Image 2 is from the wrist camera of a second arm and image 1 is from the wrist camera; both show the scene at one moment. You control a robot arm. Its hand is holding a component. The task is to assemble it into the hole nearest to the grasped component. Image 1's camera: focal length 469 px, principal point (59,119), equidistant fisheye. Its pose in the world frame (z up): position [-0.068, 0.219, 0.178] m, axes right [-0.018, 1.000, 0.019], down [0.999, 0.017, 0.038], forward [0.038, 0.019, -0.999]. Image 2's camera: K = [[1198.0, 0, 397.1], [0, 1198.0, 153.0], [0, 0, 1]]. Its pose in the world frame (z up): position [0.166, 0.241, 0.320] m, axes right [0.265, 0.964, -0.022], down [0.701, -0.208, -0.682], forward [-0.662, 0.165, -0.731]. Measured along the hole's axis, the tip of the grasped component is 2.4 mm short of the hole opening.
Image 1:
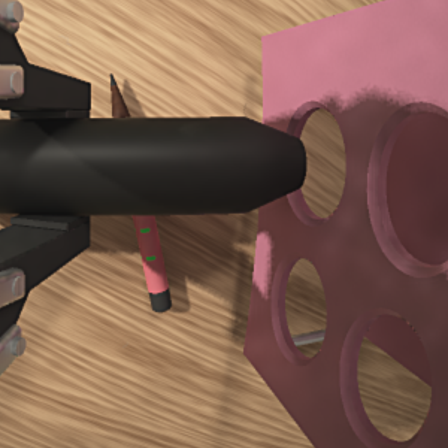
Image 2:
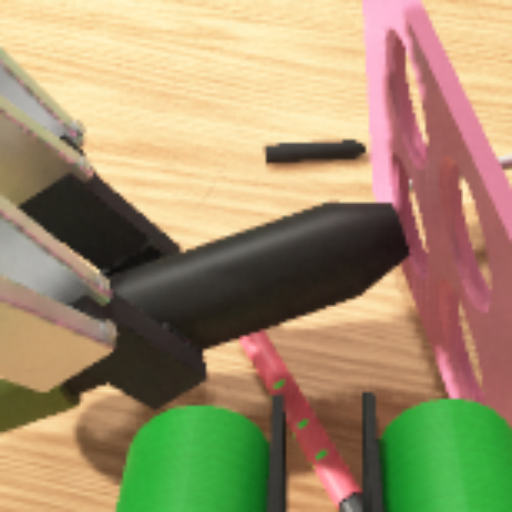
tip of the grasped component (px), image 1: (296,163)
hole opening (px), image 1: (310,163)
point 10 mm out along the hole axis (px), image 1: (282,165)
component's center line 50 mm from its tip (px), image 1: (138,166)
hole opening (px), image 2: (408,216)
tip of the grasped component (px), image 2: (400,229)
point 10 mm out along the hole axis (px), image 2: (375,224)
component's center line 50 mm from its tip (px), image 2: (237,285)
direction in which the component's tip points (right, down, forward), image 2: [0.94, -0.32, 0.09]
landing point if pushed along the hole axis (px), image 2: (408,227)
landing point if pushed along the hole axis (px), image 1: (303,163)
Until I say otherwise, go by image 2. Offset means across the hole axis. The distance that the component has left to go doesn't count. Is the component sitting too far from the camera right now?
Yes
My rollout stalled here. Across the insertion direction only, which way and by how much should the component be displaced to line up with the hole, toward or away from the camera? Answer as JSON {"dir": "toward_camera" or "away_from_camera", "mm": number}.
{"dir": "toward_camera", "mm": 3.3}
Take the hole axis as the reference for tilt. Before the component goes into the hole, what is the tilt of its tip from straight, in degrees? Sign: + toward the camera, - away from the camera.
+5.7°
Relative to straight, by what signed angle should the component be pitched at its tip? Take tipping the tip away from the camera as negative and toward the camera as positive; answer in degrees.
-5.7°
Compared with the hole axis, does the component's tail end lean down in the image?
yes
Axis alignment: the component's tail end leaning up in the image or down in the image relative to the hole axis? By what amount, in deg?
down, 5.3 degrees
